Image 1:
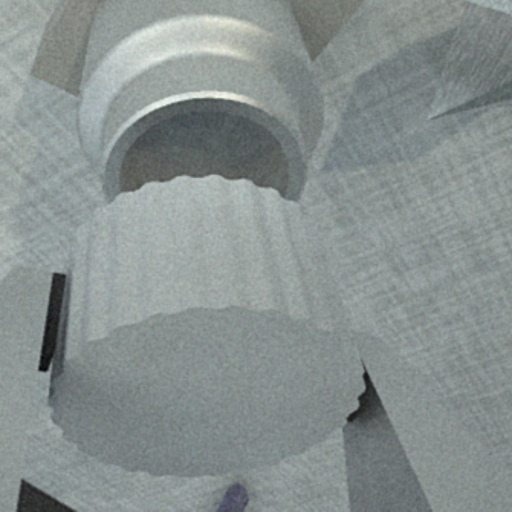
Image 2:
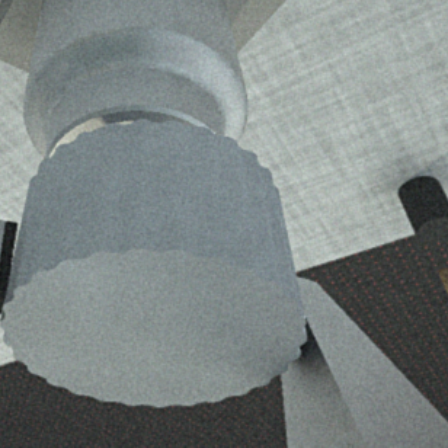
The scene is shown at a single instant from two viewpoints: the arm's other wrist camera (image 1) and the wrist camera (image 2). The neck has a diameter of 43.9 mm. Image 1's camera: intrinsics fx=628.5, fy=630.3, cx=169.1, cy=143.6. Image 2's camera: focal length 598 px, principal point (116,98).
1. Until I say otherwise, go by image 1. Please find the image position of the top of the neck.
(204,181)
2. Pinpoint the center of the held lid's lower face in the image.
(194,273)
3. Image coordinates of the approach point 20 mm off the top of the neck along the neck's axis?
(210,251)
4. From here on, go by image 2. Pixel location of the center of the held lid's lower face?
(151,212)
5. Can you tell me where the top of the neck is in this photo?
(136,176)
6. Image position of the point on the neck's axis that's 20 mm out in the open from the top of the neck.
(137,248)
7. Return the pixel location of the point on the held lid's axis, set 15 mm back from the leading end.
(151,276)
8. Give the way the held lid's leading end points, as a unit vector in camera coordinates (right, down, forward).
[0.05, -0.64, 0.77]
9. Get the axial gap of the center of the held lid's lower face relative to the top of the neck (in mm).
18 mm
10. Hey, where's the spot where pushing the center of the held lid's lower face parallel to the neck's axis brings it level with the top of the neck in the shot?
(149,151)
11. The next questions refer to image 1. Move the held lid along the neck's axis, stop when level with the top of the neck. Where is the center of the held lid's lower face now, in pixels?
(190,212)
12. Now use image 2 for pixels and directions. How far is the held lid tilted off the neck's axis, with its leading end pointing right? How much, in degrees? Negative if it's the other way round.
2
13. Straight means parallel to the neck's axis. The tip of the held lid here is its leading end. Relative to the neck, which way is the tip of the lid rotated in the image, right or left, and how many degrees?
Right, 2 degrees
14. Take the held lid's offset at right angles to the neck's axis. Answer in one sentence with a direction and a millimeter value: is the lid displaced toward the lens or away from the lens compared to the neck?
It is displaced 9 mm toward the lens.
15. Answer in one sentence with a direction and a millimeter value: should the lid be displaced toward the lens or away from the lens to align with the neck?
It should be displaced 9 mm away from the lens.
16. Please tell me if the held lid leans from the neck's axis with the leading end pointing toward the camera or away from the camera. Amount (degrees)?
Away, 1°
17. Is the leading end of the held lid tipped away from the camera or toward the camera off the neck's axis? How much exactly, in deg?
Away, 1°
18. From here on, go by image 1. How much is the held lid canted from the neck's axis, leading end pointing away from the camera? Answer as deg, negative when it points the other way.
-1
